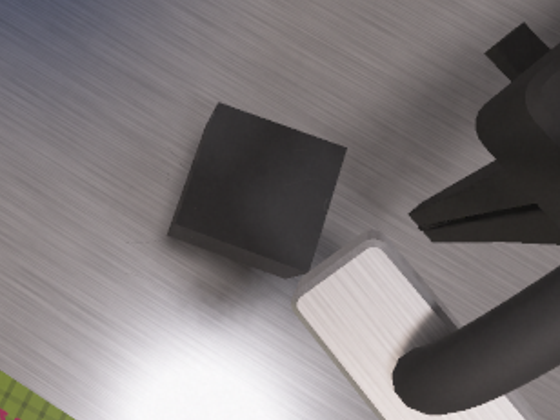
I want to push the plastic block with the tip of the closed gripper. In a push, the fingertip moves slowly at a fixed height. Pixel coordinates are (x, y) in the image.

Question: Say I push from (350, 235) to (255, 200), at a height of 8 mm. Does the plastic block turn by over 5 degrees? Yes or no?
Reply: No
